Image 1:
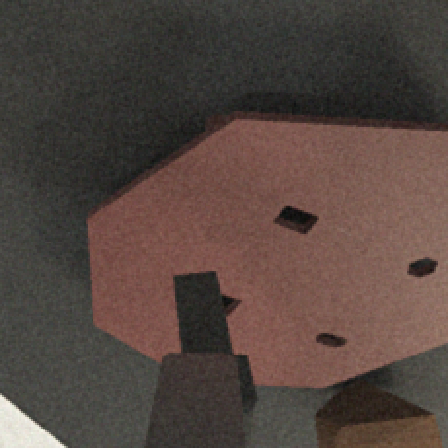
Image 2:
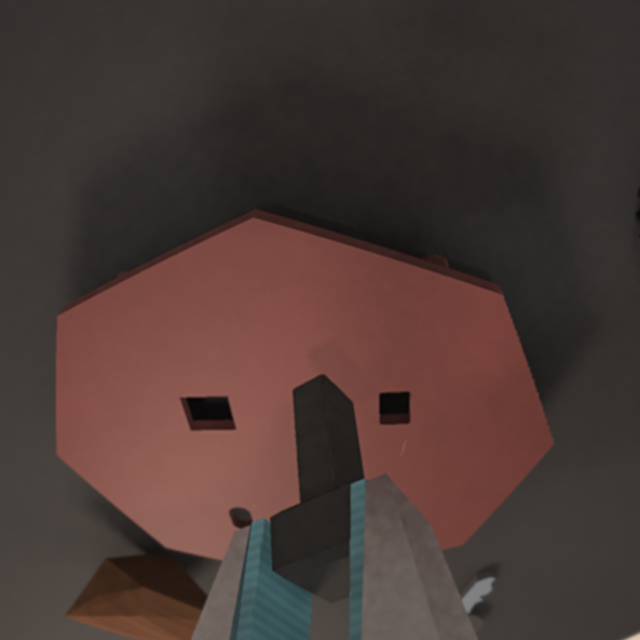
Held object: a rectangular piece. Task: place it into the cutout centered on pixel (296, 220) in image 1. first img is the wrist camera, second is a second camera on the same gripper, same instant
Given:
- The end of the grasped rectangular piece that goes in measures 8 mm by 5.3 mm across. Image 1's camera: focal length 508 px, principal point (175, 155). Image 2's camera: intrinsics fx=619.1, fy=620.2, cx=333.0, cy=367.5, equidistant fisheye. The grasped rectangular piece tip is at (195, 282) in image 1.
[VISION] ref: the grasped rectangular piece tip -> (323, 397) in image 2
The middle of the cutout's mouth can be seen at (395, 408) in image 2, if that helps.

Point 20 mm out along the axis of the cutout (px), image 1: (316, 304)
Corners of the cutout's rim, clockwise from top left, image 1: (287, 204), (321, 217), (305, 234), (271, 222)
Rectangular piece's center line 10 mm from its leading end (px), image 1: (202, 328)
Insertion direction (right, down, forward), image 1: [0.01, -0.63, 0.78]
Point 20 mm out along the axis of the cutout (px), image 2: (401, 504)
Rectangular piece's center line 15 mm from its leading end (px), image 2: (333, 489)
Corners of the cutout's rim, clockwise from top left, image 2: (378, 392), (411, 391), (410, 424), (379, 425)
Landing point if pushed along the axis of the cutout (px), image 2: (326, 330)
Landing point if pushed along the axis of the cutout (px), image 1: (194, 224)

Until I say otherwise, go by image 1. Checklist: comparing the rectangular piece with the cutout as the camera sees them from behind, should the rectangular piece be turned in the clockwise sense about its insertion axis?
Yes

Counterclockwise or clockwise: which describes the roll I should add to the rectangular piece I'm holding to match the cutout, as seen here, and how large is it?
Clockwise, 29°.

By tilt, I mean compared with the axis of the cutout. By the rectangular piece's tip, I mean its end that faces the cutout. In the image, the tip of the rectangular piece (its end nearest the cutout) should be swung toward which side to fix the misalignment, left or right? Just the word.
right

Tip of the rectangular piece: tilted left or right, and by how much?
Left by 6°

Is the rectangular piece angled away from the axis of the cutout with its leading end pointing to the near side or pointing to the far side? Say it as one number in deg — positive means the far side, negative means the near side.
3

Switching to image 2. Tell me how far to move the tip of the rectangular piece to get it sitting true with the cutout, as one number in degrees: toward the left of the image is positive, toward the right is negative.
-6°

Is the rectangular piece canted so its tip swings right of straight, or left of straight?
Left
